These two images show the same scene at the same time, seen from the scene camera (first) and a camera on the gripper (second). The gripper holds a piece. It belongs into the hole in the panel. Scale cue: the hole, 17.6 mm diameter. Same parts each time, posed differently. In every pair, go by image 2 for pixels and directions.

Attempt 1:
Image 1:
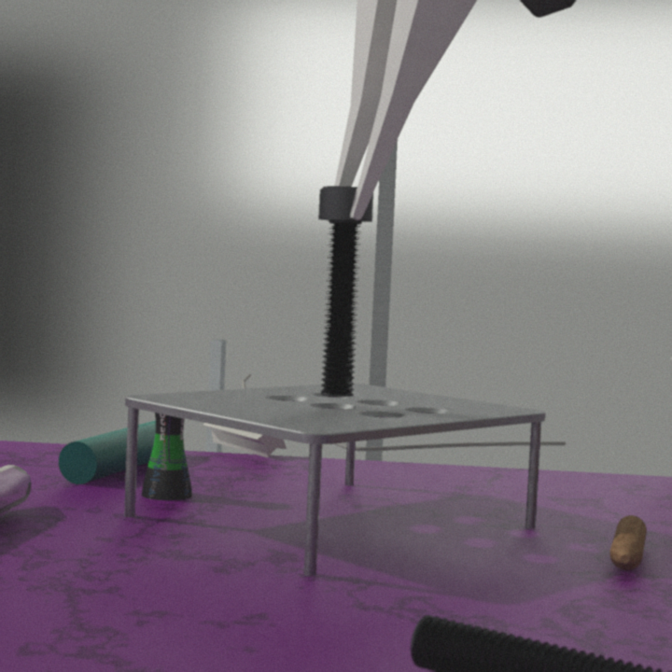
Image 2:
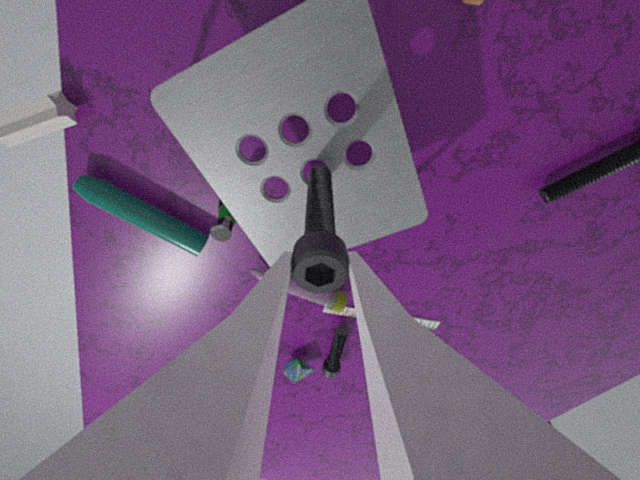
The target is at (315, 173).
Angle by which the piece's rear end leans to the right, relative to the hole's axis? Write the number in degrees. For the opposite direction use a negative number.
0

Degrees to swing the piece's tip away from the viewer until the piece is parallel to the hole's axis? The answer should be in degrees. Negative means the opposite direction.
0

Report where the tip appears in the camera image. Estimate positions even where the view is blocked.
(319, 175)

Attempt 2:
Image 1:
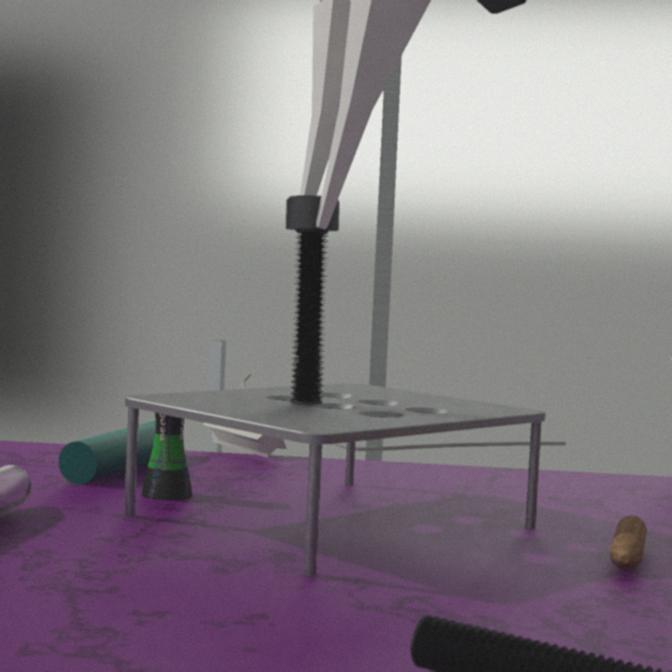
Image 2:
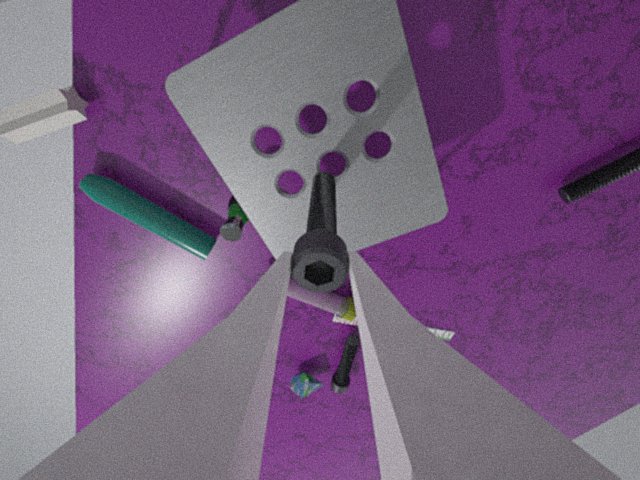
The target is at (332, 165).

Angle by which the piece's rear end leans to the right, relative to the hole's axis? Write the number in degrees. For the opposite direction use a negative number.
-2

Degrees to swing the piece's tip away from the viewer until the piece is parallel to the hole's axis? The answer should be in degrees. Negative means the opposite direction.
0

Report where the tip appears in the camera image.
(324, 182)

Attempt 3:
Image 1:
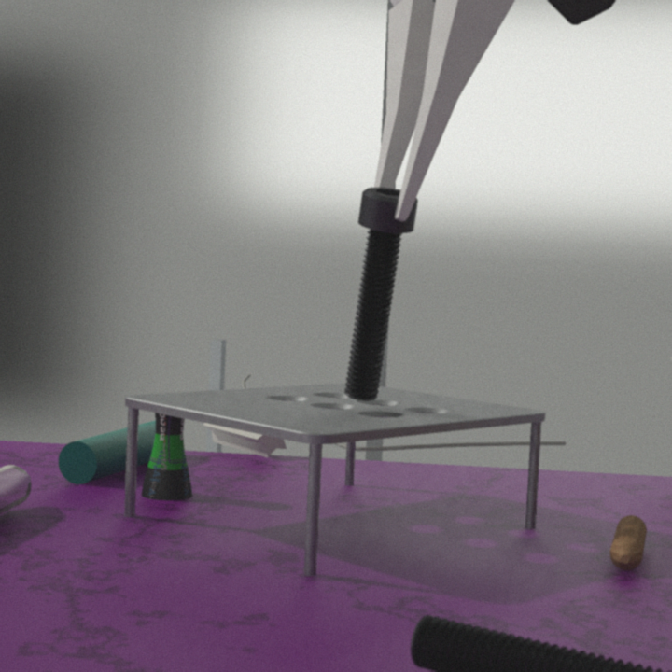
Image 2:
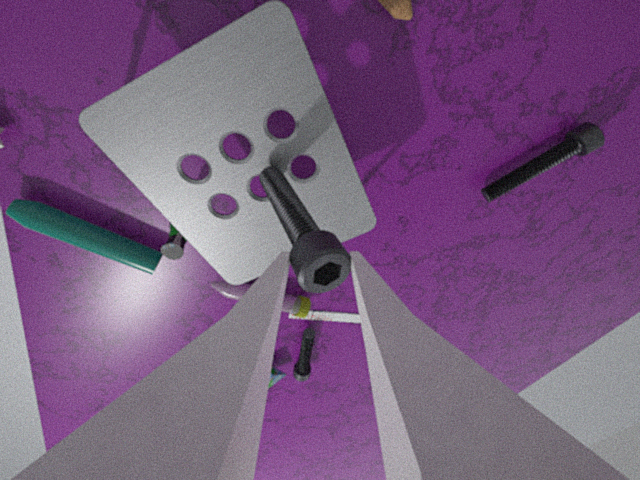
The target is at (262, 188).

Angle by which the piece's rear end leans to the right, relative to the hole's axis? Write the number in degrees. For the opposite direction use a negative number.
15

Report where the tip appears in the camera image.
(271, 176)

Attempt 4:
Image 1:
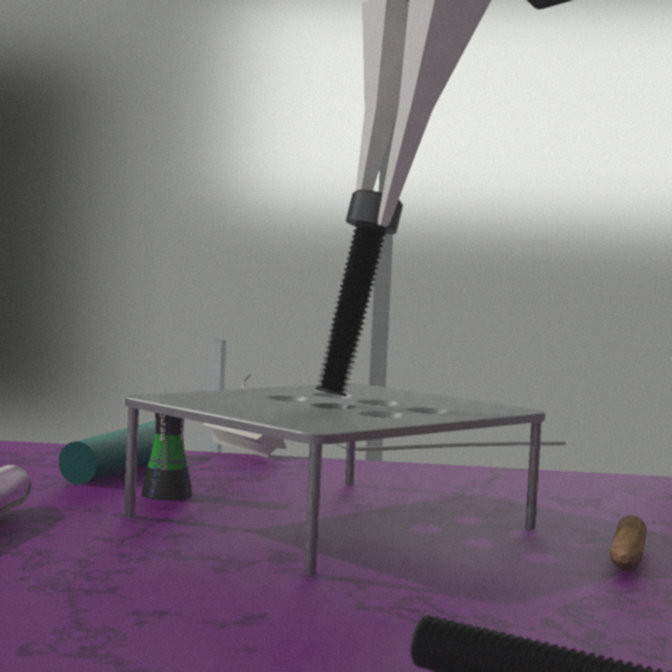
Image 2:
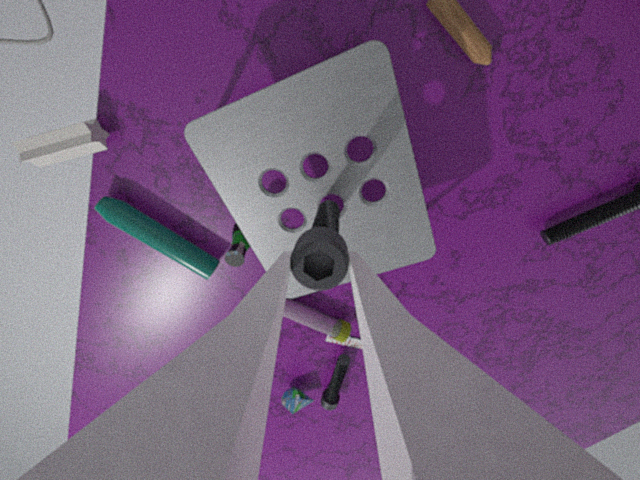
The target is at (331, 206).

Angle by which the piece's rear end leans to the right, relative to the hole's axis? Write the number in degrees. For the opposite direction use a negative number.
-2

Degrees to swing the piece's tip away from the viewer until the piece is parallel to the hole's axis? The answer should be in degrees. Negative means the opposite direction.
-13

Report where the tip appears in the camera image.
(328, 210)

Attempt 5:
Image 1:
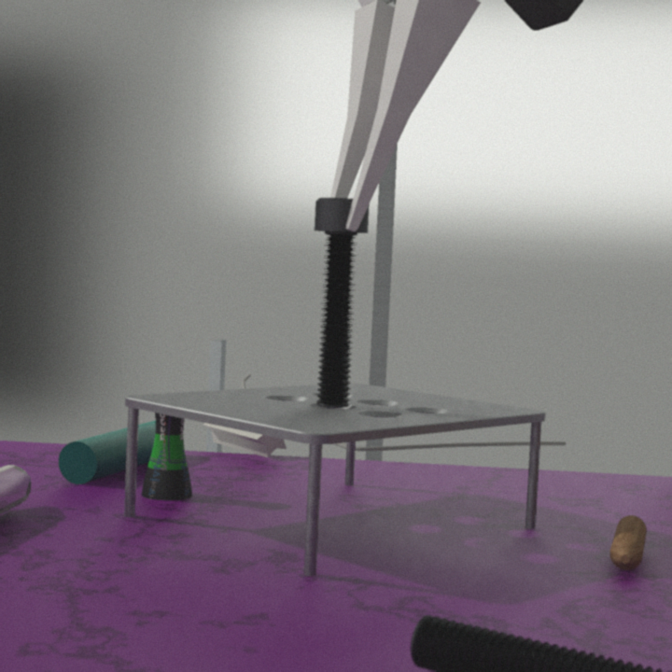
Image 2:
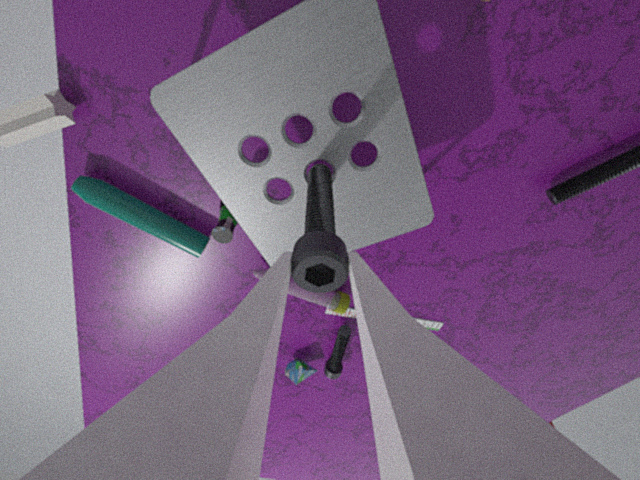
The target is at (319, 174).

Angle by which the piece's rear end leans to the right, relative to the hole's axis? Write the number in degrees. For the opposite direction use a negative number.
0

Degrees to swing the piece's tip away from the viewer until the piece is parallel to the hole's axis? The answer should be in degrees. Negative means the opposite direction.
0

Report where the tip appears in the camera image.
(319, 174)

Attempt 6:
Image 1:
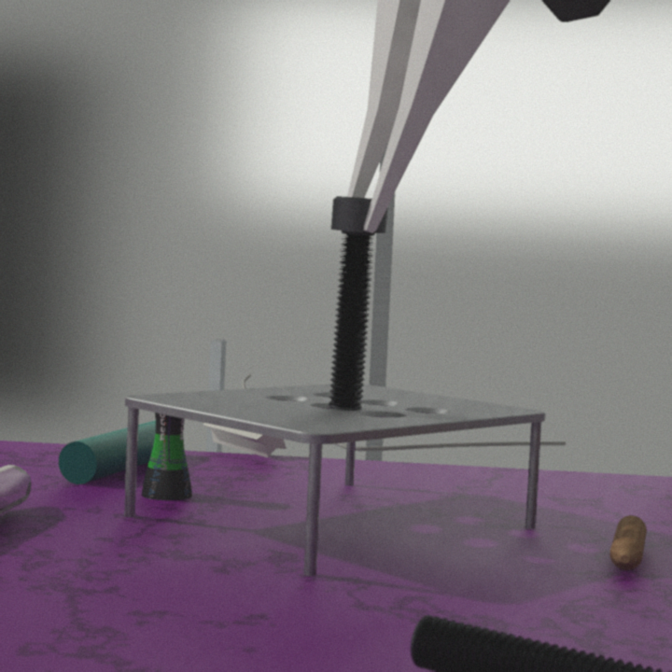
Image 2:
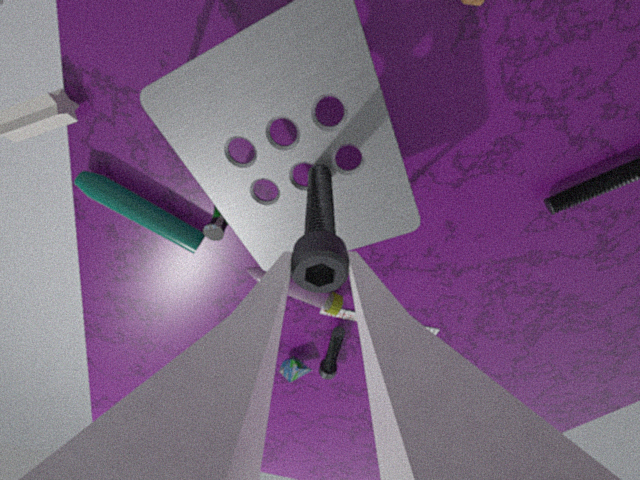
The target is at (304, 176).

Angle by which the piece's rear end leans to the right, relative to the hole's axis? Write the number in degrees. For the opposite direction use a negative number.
4

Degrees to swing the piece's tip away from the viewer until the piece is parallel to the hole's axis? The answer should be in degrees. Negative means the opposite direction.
-1

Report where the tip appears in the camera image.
(319, 174)
